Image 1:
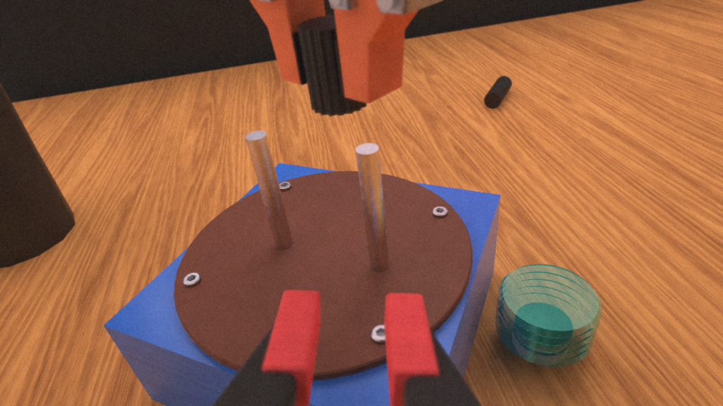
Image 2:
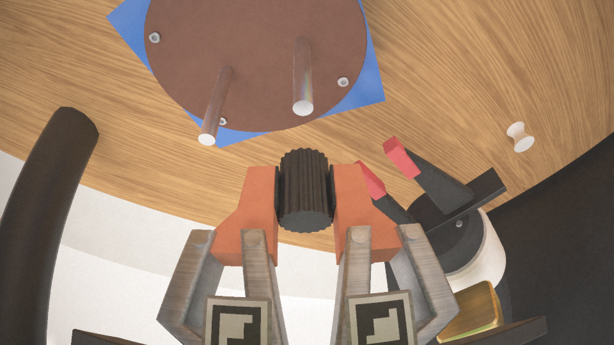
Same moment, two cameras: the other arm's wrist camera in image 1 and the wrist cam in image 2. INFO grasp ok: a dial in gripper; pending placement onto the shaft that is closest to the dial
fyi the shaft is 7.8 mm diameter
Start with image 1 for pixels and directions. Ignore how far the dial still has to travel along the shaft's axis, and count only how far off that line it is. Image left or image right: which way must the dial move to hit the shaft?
Image right
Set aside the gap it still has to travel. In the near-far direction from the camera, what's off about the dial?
It's too near the camera.
